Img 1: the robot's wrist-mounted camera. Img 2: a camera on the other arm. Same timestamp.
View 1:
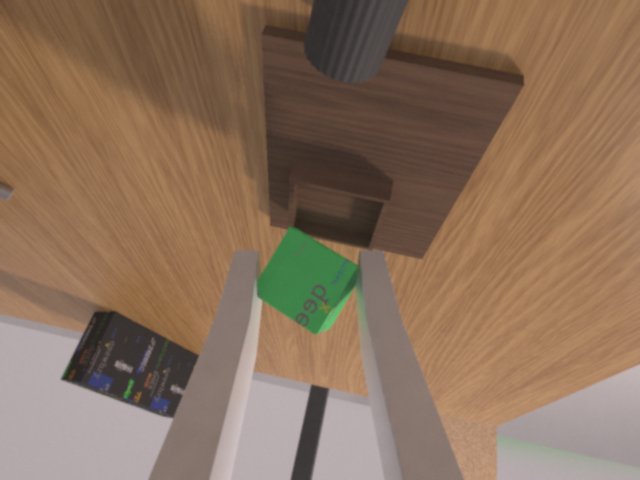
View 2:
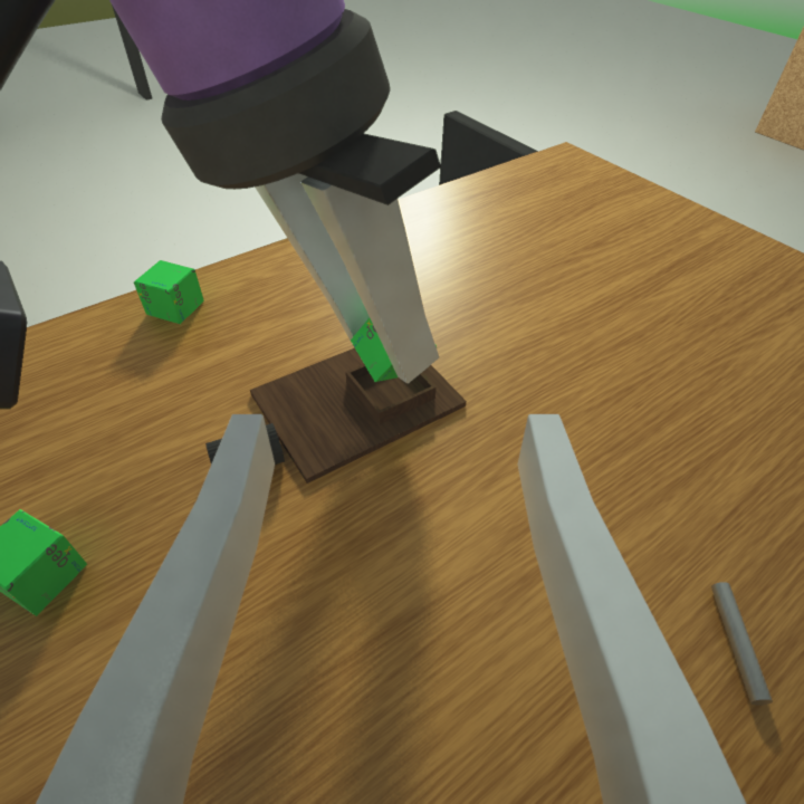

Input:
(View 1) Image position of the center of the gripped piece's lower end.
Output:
(330, 248)

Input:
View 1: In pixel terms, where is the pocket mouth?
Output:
(334, 218)

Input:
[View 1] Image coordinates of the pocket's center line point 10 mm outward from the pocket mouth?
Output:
(328, 242)

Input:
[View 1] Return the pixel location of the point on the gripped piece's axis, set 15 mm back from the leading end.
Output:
(306, 288)

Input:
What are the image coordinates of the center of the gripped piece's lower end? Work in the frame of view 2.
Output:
(379, 359)

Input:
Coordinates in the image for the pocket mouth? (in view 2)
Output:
(390, 379)

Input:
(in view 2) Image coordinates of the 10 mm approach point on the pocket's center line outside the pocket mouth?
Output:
(390, 364)

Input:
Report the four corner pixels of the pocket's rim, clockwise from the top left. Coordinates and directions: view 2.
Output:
(349, 372), (399, 351), (431, 386), (380, 409)

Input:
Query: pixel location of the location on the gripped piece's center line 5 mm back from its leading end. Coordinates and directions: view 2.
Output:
(385, 352)

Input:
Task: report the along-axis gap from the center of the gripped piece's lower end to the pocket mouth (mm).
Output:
16

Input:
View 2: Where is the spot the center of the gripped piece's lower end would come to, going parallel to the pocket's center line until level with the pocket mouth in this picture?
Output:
(379, 382)

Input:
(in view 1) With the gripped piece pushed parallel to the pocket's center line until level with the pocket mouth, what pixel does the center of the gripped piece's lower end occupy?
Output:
(339, 210)

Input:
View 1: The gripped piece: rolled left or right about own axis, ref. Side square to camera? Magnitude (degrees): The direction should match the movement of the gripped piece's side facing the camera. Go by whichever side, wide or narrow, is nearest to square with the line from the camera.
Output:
11° left

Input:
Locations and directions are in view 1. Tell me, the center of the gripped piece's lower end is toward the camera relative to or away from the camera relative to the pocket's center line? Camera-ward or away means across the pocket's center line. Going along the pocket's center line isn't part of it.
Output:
toward

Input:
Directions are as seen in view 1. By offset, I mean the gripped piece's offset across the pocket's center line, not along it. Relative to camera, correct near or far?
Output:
Far

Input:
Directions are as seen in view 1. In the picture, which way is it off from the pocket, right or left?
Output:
right

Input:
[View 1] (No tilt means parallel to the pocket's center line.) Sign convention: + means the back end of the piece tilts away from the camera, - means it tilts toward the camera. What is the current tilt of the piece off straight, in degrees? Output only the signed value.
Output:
+29

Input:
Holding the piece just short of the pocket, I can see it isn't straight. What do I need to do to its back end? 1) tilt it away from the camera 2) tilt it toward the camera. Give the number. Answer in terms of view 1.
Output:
2

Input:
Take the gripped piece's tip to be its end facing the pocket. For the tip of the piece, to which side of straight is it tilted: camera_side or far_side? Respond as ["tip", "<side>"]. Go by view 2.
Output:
["tip", "far_side"]

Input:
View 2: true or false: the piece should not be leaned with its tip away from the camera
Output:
true
